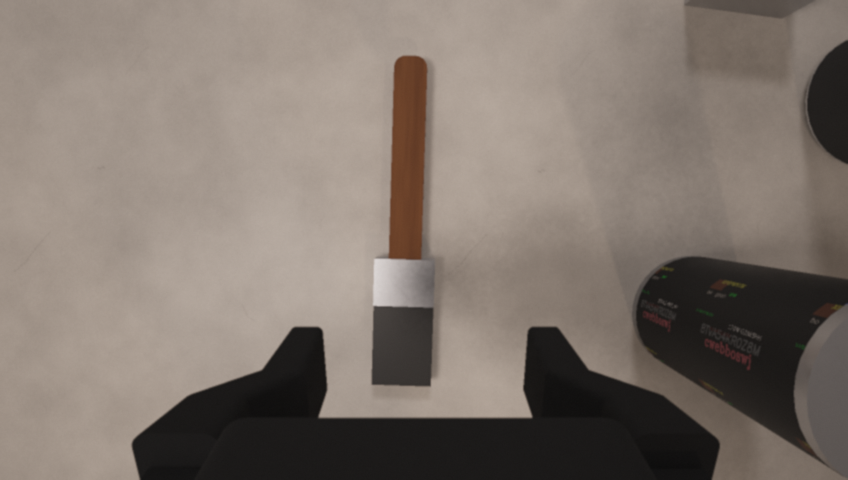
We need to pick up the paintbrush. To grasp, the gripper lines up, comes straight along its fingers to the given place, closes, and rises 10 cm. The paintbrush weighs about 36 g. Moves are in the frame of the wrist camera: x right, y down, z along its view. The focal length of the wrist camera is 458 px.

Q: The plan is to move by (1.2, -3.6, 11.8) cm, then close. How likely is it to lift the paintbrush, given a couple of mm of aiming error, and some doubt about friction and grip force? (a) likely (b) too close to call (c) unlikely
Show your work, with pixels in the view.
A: Open fingertips: (391, 241) and (500, 241)
Their height above the table: 0.6 cm
Way in: a finger hits the paintbrush at (387, 267).
Answer: c

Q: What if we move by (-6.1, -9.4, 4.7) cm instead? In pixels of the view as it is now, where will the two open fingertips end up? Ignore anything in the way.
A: (201, 101) and (351, 101)
